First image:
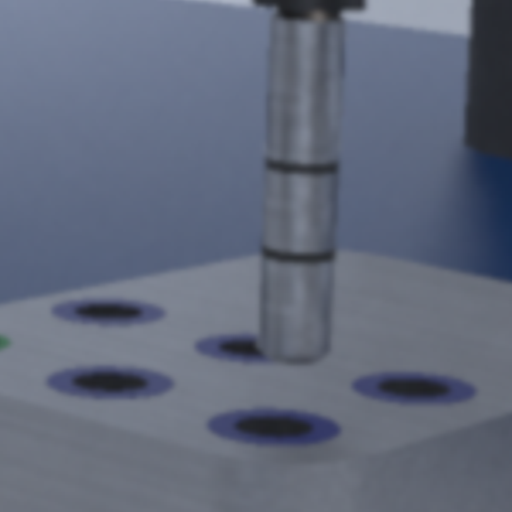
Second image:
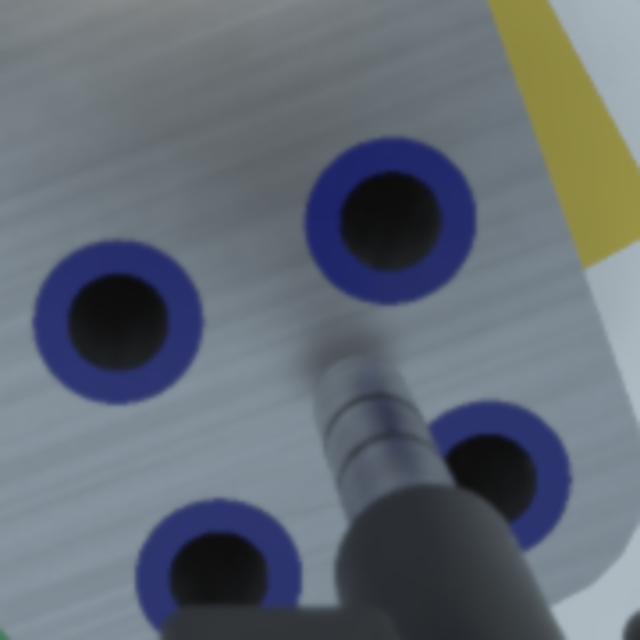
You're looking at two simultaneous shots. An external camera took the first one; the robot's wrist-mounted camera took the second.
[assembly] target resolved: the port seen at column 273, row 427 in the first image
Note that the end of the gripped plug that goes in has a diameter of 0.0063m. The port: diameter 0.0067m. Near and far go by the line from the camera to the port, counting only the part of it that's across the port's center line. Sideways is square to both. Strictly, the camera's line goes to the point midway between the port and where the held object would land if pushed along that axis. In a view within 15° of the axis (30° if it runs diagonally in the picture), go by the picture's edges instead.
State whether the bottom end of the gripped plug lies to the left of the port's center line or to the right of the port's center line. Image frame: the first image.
right
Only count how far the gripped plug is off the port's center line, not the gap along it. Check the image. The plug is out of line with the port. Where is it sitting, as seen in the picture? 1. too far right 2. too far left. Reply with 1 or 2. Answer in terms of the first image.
1
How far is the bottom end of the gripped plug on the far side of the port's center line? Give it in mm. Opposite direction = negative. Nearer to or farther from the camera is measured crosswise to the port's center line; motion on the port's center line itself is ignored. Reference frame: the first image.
10.9
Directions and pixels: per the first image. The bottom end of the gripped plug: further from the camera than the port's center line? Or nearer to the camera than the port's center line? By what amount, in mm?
10.9 mm further
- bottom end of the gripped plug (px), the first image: (294, 359)
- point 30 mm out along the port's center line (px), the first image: (286, 60)
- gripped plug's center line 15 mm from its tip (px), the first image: (301, 186)
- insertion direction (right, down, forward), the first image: [-0.05, 0.95, 0.32]
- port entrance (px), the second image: (486, 481)
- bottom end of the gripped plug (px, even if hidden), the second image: (360, 399)
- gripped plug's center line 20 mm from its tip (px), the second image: (401, 506)
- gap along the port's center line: 3.1 mm
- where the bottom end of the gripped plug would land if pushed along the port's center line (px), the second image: (354, 385)
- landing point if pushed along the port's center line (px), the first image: (293, 393)
